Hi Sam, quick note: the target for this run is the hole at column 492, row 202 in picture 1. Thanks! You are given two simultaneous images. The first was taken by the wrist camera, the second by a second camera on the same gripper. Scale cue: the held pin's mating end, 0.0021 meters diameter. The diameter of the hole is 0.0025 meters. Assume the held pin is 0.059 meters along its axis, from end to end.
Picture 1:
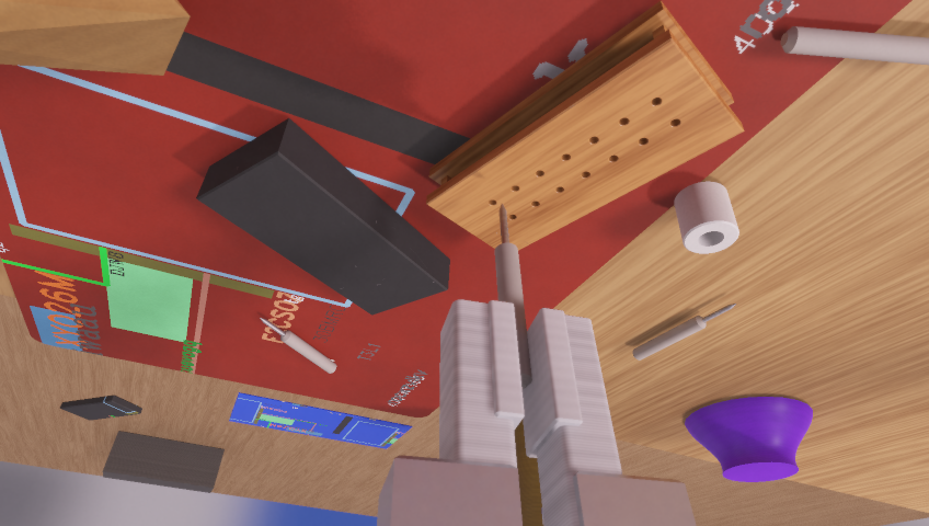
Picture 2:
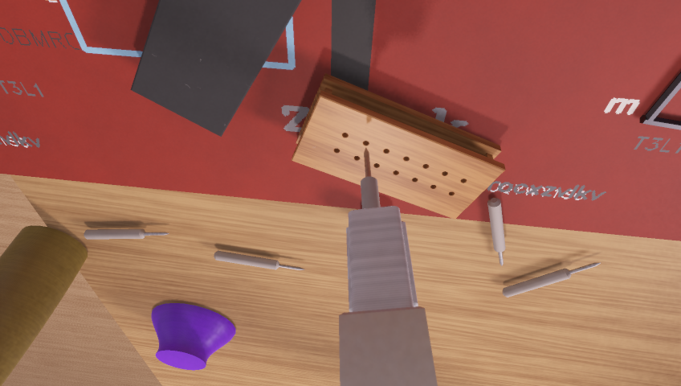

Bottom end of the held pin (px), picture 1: (501, 203)
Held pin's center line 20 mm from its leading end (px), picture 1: (506, 255)
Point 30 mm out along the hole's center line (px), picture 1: (490, 284)
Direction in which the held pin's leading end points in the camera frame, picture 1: [-0.02, -0.75, 0.67]
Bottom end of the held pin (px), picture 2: (365, 147)
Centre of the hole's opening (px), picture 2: (345, 135)
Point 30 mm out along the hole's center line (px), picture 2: (336, 189)
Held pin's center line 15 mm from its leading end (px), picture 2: (368, 175)
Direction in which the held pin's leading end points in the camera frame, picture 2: [-0.02, -0.75, 0.67]
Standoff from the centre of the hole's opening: 7.8 mm
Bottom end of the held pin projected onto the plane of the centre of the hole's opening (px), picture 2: (367, 134)
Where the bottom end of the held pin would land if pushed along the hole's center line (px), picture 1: (502, 183)

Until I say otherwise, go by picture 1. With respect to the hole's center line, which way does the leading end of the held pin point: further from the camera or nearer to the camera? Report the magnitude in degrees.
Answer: 6° further

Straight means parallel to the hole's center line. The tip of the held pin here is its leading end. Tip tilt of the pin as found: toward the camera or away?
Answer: As found, the tip is tilted 6° away from the camera.

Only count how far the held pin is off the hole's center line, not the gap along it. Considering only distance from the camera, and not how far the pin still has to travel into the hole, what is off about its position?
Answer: It is too close to the camera

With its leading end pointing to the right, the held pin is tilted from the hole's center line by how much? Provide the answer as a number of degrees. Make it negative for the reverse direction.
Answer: -4

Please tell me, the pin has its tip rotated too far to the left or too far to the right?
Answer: Too far to the left.

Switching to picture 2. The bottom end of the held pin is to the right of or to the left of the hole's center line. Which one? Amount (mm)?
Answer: 8.8 mm right

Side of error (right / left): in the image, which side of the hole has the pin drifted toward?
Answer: Right
